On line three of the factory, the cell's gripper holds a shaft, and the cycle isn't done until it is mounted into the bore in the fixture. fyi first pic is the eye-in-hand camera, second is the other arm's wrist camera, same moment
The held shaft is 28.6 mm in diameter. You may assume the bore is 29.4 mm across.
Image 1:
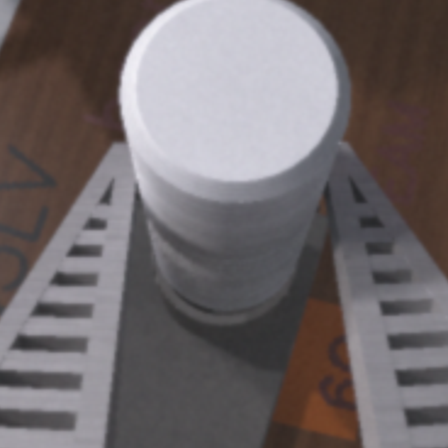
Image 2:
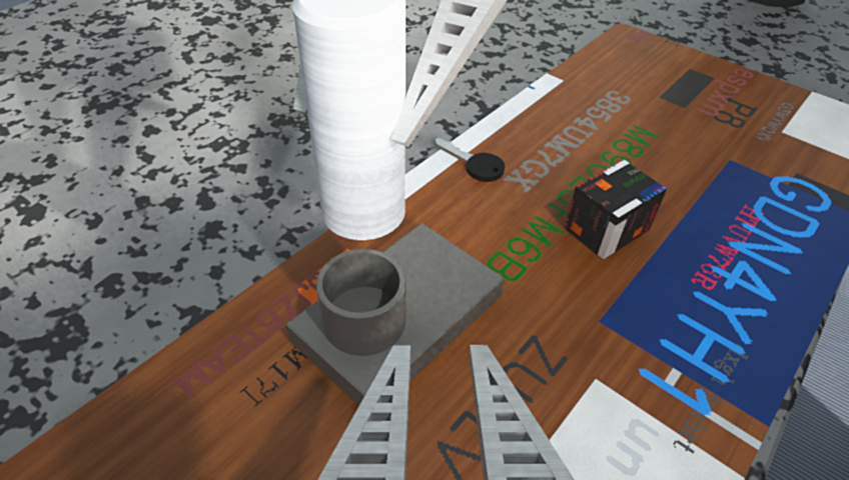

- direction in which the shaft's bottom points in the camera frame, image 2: [-0.02, 0.69, 0.73]
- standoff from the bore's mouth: 31 mm
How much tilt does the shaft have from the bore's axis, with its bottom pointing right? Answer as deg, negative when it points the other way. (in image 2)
0
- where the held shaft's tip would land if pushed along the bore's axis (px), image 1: [224, 274]
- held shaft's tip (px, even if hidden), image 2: [363, 213]
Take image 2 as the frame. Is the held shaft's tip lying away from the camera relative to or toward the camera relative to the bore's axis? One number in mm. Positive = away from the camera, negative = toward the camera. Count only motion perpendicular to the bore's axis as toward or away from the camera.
+4
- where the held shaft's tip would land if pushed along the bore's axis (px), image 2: [368, 272]
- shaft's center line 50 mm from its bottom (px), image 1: [232, 157]
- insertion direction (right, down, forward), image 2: [-0.02, 0.69, 0.73]
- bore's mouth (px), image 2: [361, 281]
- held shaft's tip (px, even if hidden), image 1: [226, 241]
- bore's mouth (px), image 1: [225, 253]
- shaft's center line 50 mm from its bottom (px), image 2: [355, 88]
